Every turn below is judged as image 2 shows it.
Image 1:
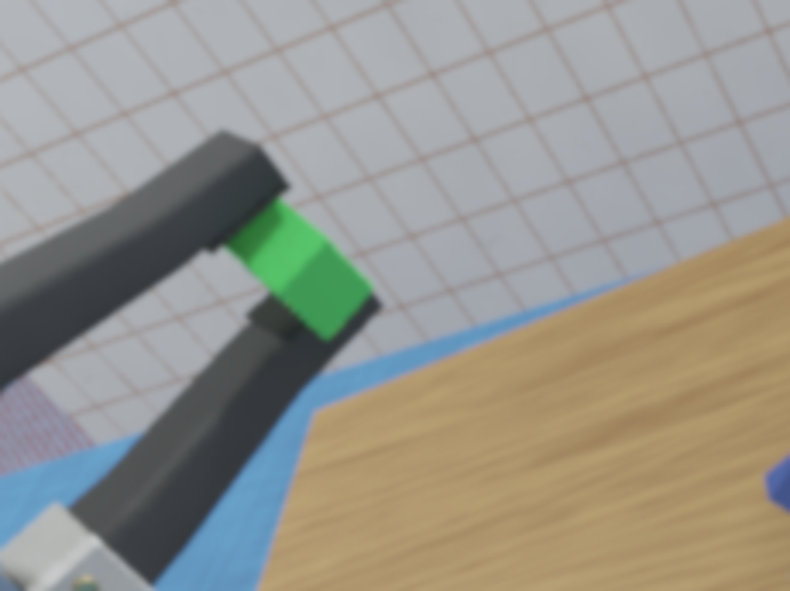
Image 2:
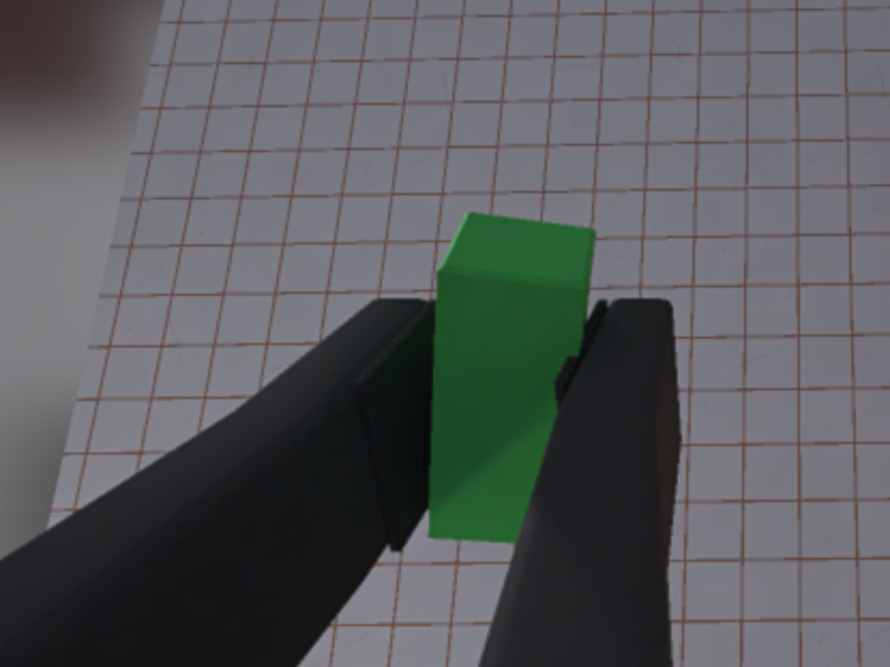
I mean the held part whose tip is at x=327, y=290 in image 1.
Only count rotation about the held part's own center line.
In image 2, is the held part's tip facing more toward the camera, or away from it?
toward
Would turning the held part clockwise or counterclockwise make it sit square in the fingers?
clockwise
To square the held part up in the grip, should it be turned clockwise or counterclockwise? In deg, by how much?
clockwise, 8 degrees
